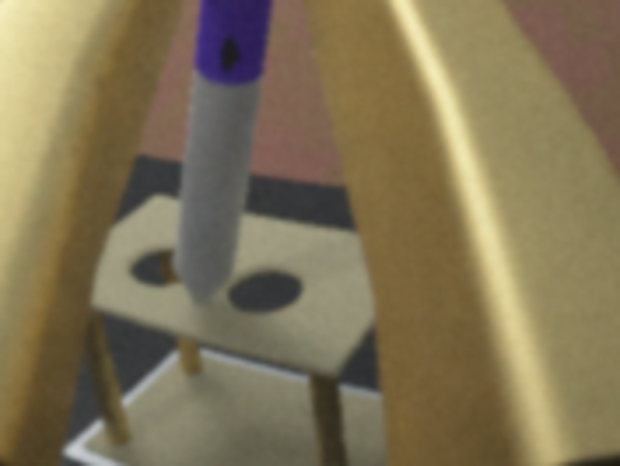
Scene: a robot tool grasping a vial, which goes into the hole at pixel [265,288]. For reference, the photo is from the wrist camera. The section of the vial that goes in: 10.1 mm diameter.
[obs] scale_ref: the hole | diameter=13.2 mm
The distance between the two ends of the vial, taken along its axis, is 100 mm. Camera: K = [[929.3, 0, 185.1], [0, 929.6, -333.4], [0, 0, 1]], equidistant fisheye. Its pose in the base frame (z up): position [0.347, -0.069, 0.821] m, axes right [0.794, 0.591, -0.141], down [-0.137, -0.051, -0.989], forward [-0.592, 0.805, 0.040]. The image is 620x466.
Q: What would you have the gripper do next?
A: Swing the vial's upper end 12 degrees to the left and 10 degrees further from the camera, pivoting on its tip. Move the vial 11 mm to the right and 2 mm further from the camera. Then push it straight in.

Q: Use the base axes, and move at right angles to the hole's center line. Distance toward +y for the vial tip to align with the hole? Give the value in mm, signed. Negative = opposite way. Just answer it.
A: 8

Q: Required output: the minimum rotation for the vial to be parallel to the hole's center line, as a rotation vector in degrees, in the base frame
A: [0, -16, 0]

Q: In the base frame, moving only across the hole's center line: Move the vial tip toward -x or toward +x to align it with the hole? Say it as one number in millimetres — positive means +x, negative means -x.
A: 8

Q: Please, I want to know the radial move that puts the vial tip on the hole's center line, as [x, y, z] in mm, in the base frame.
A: [7.8, 8.4, 0.0]
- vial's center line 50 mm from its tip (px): [229, 65]
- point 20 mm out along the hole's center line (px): [251, 195]
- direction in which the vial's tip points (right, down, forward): [-0.08, 0.99, 0.12]
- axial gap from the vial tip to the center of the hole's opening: 0 mm
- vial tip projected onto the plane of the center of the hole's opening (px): [199, 303]
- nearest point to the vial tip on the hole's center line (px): [264, 286]
